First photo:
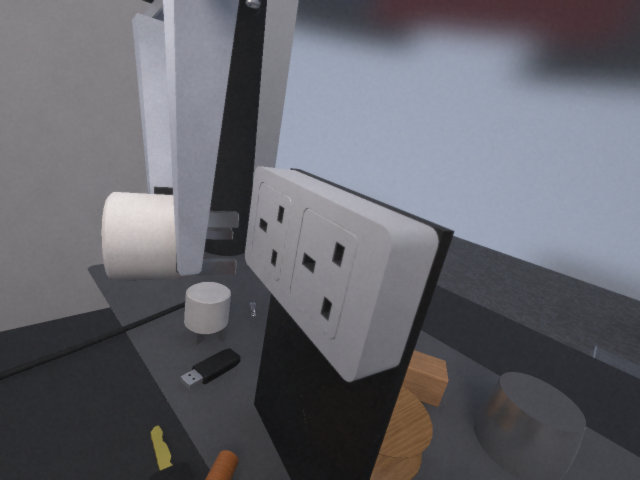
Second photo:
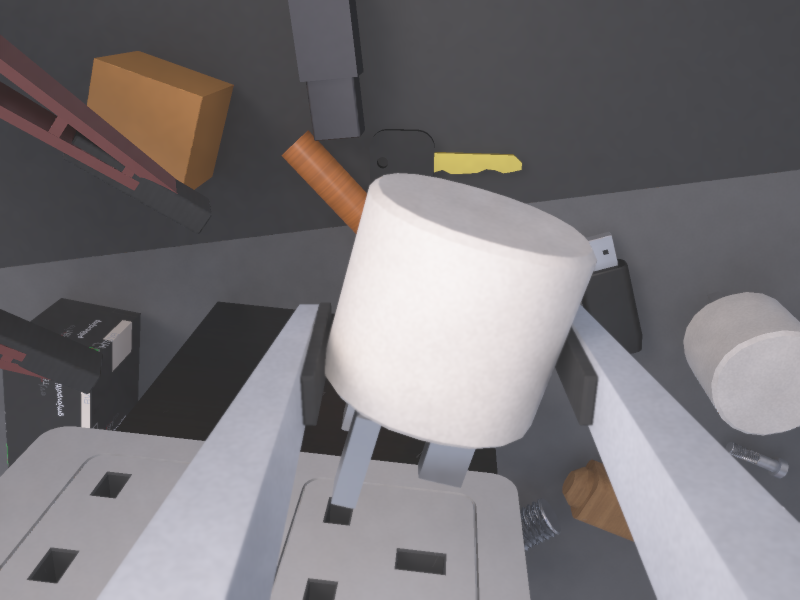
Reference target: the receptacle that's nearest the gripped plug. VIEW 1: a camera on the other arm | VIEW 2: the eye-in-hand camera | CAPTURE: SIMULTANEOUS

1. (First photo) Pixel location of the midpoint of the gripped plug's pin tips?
(234, 237)

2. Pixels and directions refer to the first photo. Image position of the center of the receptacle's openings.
(269, 229)

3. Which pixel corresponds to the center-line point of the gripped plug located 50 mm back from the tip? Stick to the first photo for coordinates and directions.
(111, 236)

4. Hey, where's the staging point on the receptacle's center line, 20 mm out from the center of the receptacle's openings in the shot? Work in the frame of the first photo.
(229, 230)

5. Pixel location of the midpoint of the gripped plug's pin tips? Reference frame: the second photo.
(398, 469)

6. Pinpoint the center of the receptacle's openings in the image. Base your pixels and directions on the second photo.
(380, 556)

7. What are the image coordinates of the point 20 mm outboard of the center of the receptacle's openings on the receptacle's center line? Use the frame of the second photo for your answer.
(388, 468)

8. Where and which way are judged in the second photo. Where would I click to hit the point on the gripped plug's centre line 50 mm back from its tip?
(484, 211)

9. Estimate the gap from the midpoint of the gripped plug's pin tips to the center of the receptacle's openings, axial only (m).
0.0167 m

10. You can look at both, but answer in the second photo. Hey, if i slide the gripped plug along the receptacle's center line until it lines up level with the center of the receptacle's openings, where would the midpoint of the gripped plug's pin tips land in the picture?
(392, 540)

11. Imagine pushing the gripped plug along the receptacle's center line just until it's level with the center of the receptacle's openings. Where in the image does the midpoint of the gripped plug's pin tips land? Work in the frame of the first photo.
(266, 237)

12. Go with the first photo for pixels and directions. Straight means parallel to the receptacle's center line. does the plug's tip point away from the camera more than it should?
no

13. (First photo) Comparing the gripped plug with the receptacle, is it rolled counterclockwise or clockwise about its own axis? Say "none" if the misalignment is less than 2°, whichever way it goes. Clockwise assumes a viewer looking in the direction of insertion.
counterclockwise

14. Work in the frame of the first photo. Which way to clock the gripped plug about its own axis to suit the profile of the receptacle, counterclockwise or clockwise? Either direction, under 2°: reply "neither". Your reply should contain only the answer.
clockwise

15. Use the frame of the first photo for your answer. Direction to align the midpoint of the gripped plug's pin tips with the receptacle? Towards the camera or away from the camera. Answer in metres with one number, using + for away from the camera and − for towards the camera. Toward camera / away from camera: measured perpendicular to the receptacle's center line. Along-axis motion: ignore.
-0.0032

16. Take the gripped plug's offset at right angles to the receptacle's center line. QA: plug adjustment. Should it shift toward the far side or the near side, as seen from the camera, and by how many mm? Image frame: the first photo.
Near side, 3.2 mm

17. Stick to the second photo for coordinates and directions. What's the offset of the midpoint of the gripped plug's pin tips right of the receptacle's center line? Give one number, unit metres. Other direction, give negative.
0.0019

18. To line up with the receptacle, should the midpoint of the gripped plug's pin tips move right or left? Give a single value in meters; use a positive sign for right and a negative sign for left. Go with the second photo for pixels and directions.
-0.0019
